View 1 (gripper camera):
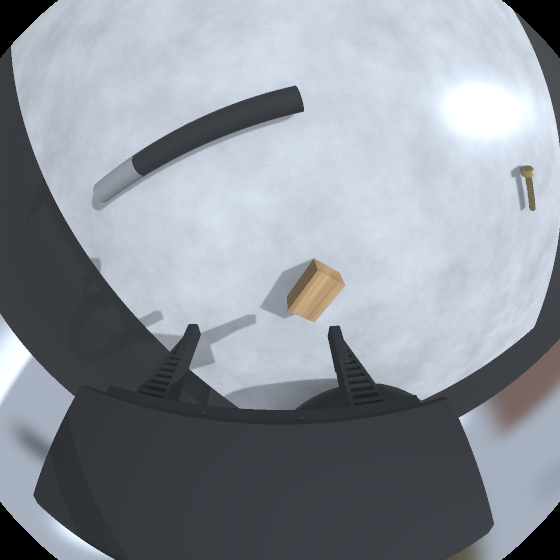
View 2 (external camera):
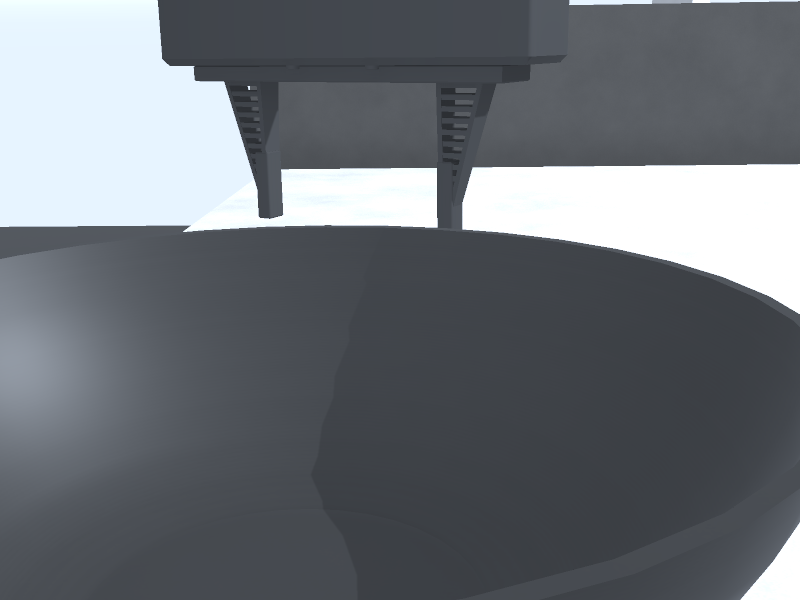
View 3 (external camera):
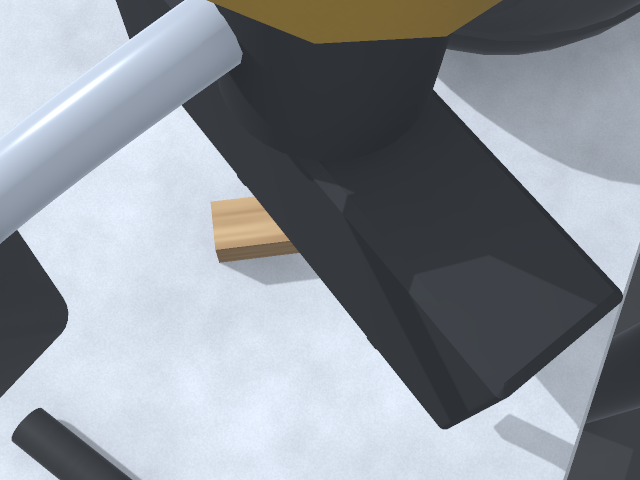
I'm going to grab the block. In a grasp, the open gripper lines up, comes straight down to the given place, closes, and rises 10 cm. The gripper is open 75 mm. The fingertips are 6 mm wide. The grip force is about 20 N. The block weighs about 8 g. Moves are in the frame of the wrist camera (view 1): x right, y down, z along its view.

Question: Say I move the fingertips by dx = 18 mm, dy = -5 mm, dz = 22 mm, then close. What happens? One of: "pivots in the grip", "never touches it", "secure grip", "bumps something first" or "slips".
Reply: never touches it

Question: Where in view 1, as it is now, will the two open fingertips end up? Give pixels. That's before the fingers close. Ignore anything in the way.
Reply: [236, 316] and [347, 315]

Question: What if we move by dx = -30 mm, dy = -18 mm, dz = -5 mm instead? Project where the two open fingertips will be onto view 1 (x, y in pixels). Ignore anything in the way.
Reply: [151, 298] and [275, 301]

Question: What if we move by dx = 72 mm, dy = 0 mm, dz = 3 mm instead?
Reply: [321, 330] and [426, 323]

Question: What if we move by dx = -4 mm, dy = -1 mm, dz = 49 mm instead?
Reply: [215, 315] and [309, 316]

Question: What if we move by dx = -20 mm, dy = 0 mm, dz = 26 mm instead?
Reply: [186, 320] and [291, 323]
